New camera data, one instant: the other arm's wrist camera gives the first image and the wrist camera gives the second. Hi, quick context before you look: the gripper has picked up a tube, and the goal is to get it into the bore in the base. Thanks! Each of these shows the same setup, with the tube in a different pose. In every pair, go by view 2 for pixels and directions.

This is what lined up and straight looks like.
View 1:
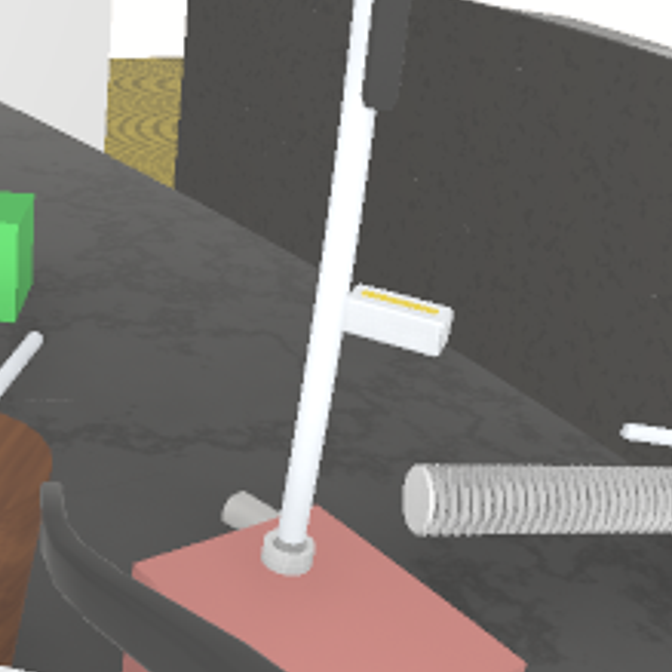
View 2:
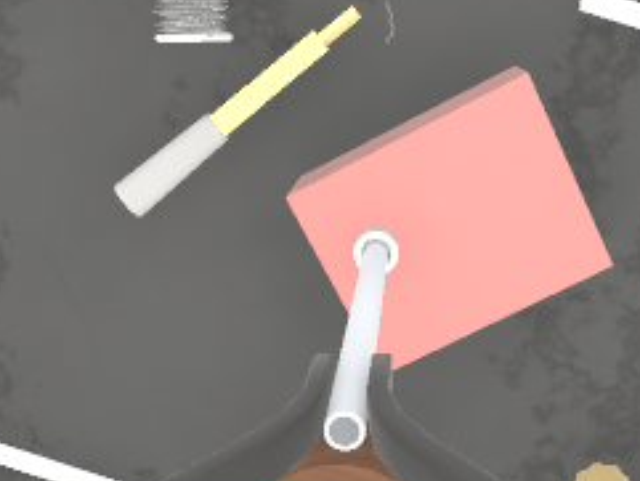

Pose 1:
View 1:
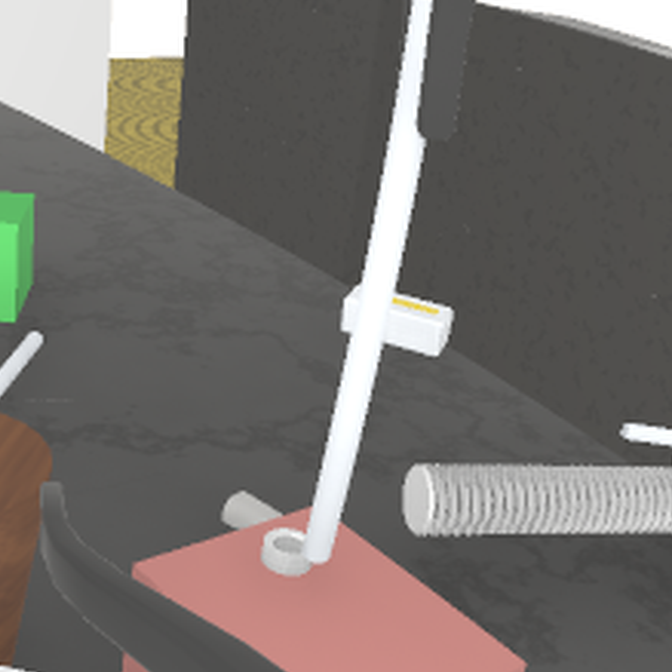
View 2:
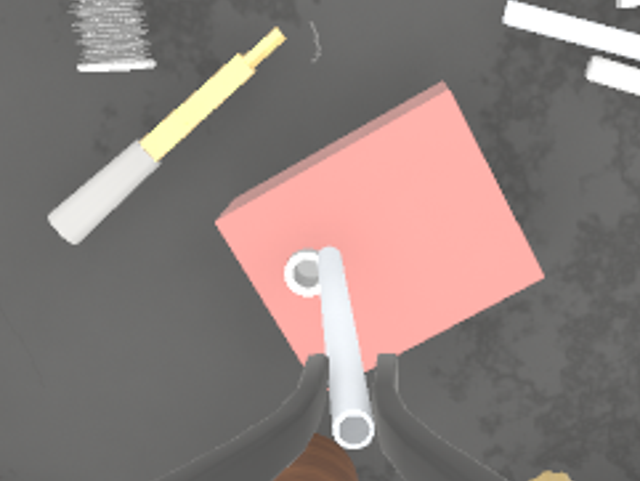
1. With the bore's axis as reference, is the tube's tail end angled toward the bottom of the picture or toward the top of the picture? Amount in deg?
0°
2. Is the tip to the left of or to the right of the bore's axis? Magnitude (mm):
Right, 5.9 mm
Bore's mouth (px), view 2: [307, 274]
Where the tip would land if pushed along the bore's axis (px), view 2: [329, 257]
